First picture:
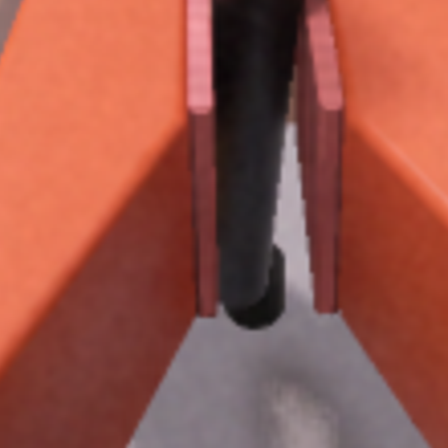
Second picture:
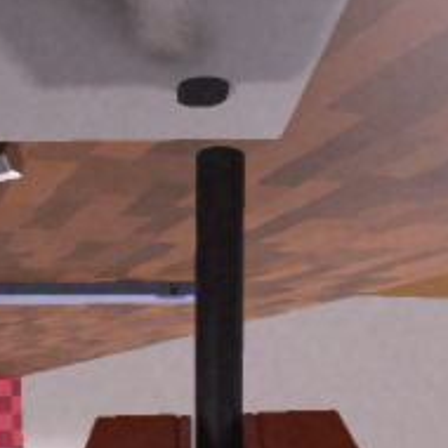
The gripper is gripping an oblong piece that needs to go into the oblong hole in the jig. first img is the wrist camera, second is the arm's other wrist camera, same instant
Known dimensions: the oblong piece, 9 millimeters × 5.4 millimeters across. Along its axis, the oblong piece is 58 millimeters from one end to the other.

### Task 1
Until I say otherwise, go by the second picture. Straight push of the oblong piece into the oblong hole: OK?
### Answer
Not yet. Roll the oblong piece 3 degrees clockwise, as seen from its back end. Move the oblong piece 1.8 mm left and 1.2 mm to the far side. Then guide it straight in.
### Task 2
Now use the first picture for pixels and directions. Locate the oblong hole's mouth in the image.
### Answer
(254, 281)
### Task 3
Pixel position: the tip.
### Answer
(236, 261)
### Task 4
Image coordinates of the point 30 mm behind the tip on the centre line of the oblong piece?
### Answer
(249, 83)
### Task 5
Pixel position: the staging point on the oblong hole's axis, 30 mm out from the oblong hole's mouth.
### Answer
(260, 123)
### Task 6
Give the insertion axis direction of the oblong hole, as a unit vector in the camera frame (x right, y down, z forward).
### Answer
[0.02, 0.52, 0.85]
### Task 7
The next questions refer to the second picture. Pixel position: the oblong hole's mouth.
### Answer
(202, 92)
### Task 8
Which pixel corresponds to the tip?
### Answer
(219, 157)
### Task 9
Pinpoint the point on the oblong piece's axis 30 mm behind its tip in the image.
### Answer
(218, 426)
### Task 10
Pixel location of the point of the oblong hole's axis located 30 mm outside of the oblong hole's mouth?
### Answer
(208, 361)
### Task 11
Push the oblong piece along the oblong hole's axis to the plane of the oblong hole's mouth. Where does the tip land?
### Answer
(218, 88)
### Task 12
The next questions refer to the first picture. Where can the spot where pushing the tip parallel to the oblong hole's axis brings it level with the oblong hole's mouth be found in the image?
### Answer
(235, 294)
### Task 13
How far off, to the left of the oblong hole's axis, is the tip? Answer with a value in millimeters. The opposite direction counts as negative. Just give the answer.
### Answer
1.6
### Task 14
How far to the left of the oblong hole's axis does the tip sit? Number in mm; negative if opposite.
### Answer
1.6
